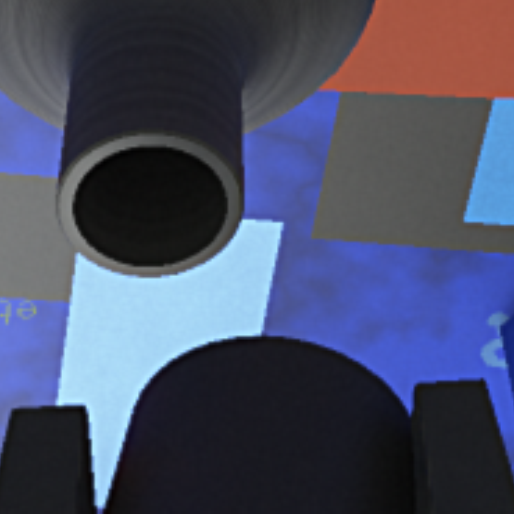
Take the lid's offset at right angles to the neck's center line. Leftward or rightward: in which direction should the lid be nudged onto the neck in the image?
Leftward
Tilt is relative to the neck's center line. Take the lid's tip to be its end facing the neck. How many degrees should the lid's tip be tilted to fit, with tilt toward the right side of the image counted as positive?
-10°
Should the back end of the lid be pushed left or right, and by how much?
Right, 10°
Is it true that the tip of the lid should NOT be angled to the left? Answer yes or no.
no
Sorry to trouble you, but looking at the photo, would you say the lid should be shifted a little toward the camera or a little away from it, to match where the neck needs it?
toward
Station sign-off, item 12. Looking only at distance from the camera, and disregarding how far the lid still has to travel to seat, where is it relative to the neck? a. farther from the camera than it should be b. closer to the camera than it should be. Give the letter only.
a
